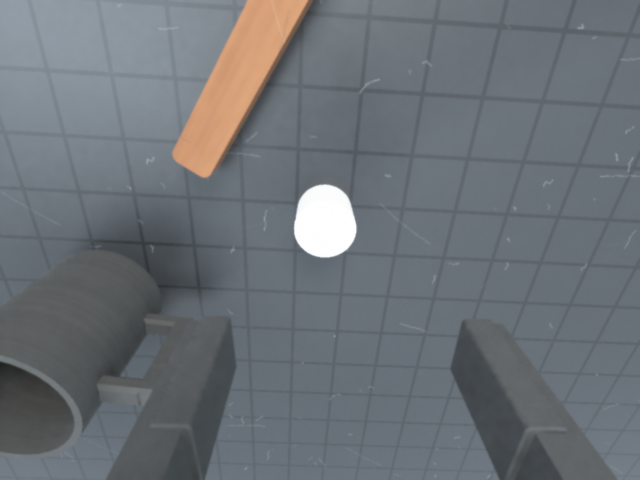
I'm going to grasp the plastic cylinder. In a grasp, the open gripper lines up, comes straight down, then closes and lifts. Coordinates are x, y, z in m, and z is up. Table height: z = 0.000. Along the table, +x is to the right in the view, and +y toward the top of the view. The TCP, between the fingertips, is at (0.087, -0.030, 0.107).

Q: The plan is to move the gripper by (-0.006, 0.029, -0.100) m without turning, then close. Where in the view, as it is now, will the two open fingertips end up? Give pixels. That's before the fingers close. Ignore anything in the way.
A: (258, 176) and (389, 178)

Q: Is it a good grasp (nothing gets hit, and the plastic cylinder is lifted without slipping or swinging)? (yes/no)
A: no
